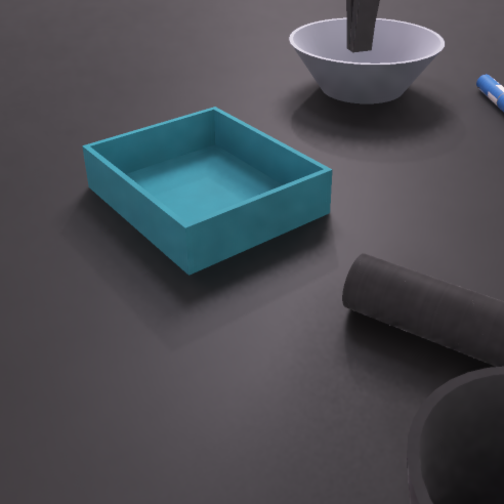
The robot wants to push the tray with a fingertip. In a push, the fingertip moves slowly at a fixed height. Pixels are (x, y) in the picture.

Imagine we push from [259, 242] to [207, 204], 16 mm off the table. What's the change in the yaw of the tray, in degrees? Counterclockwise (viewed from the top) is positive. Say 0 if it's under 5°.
-11
